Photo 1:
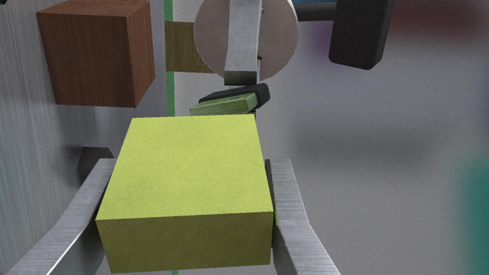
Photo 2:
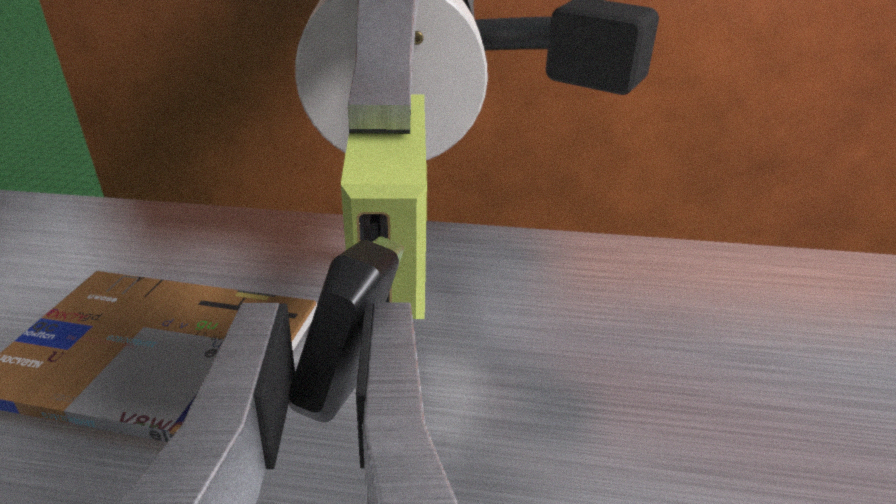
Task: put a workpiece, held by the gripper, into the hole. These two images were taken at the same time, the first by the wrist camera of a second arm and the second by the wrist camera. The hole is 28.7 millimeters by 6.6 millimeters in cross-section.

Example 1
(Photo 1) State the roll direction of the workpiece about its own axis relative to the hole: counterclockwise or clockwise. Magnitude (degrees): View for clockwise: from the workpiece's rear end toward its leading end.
clockwise, 16°
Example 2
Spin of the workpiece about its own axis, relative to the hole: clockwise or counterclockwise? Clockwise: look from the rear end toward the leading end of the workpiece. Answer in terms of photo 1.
clockwise
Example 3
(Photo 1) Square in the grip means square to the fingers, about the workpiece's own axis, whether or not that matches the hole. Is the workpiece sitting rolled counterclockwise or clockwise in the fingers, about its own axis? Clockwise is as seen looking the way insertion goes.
clockwise
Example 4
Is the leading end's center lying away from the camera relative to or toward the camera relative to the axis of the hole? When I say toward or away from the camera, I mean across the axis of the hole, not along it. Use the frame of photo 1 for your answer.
toward
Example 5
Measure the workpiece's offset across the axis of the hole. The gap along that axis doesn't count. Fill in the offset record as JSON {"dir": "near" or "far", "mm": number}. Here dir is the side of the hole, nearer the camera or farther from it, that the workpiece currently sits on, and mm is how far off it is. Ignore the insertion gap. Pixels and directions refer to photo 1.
{"dir": "near", "mm": 1}
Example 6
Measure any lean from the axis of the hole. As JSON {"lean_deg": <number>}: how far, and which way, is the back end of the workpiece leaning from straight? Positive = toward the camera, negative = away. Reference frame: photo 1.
{"lean_deg": -11}
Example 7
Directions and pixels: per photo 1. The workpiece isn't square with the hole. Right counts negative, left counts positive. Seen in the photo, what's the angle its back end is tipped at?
-26°
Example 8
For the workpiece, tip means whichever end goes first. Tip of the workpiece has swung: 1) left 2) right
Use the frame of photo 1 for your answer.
1
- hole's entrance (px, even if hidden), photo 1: (196, 142)
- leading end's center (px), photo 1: (218, 110)
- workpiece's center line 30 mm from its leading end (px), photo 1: (243, 94)
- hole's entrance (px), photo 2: (375, 262)
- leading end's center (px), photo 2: (371, 301)
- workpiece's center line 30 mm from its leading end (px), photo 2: (323, 350)
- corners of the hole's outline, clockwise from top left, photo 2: (358, 213), (387, 214), (389, 305), (364, 305)
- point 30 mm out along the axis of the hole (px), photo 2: (368, 351)
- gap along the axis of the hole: 24 mm
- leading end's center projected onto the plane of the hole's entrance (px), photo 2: (376, 234)
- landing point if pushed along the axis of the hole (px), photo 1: (219, 140)
